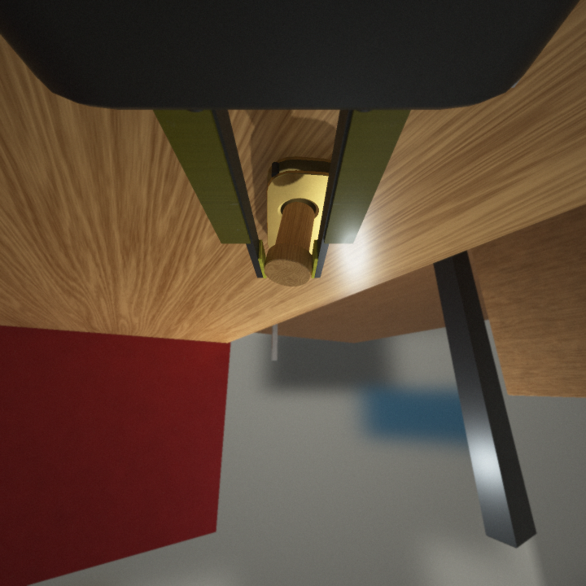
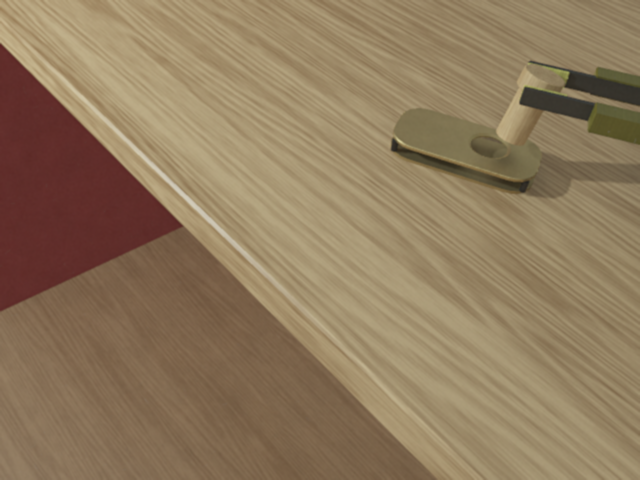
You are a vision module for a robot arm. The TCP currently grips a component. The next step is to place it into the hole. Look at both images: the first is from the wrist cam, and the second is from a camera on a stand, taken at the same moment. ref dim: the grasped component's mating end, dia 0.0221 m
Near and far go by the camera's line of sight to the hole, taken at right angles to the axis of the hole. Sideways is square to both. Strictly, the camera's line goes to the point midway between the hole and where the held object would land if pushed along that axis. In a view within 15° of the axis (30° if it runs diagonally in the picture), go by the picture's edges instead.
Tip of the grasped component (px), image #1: (298, 214)
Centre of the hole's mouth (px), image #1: (298, 211)
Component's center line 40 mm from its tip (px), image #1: (289, 261)
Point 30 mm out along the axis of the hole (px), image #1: (298, 247)
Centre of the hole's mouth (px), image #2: (489, 145)
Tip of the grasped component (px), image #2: (510, 136)
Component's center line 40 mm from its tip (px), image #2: (538, 87)
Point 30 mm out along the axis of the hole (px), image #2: (500, 110)
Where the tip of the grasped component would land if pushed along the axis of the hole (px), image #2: (506, 149)
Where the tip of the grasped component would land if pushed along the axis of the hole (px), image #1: (298, 201)
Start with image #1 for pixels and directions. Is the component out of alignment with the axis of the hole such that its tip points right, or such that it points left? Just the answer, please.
Right
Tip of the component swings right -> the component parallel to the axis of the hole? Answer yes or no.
No
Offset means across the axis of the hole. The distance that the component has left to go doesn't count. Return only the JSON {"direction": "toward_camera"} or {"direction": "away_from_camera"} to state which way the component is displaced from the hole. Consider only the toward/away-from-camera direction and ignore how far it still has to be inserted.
{"direction": "toward_camera"}
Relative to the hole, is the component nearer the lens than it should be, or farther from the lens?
Nearer
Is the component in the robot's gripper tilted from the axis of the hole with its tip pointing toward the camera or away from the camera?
Away
